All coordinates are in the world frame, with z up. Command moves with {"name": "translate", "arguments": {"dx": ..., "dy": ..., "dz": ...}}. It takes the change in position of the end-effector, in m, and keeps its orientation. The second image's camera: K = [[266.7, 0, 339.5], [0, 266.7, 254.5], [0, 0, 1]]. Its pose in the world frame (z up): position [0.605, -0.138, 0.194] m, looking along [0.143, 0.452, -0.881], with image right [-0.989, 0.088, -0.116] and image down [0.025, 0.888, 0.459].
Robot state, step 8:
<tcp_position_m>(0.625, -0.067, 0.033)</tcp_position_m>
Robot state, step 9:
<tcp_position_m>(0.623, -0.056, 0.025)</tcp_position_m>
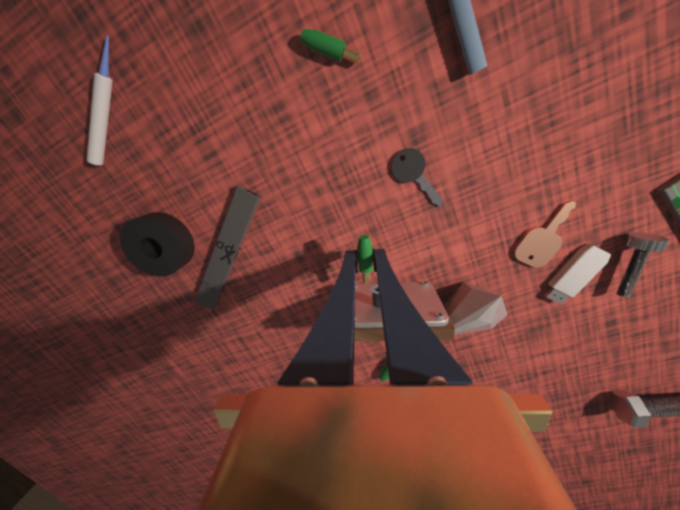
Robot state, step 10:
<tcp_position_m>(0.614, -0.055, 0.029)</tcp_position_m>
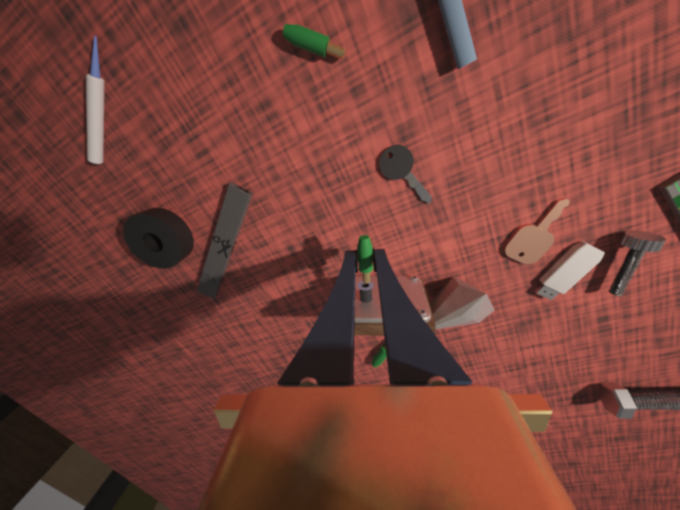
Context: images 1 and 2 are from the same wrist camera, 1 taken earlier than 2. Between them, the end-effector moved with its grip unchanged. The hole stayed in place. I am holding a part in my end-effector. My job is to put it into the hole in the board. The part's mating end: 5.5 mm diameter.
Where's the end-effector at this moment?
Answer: (0.614, -0.055, 0.029)
